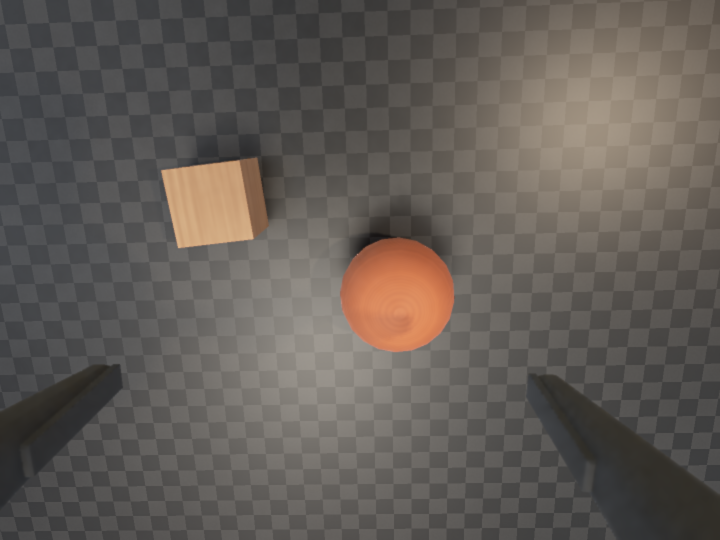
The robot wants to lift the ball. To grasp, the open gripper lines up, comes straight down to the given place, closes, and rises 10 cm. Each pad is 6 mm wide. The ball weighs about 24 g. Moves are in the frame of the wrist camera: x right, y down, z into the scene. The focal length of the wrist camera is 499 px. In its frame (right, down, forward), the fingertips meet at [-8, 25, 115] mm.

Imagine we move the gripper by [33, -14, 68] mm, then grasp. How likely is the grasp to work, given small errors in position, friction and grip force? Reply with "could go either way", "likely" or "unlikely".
likely
